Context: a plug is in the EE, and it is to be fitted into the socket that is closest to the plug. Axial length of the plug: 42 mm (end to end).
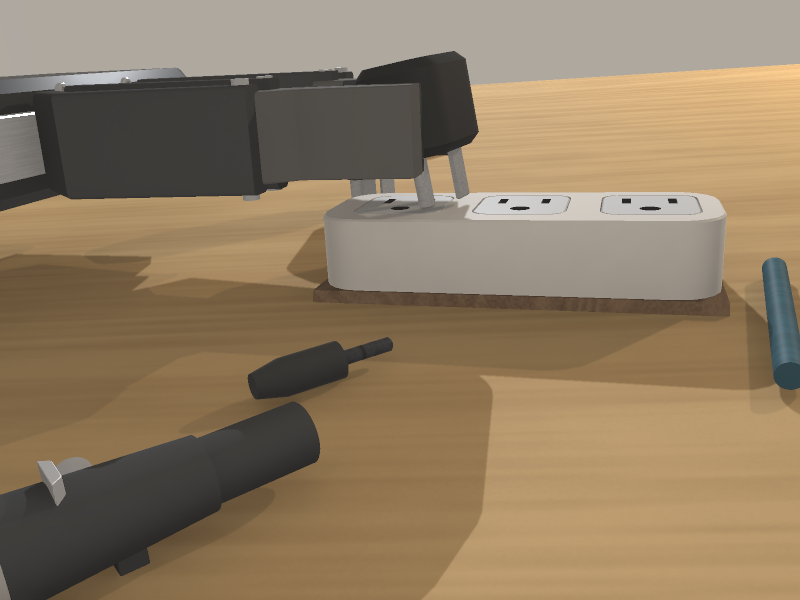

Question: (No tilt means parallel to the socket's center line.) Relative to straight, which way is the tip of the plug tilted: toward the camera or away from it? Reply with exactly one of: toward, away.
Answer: toward
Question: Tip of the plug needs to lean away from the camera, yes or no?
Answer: Yes
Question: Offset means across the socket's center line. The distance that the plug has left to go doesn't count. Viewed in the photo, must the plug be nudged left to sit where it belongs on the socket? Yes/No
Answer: Yes
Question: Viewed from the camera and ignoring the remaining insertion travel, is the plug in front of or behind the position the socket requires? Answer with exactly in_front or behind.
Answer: in_front
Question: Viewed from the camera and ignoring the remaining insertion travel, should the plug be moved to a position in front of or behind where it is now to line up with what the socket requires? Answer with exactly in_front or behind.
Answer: behind
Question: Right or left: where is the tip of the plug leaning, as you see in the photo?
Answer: right
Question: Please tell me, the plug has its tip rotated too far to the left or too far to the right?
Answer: Too far to the right.
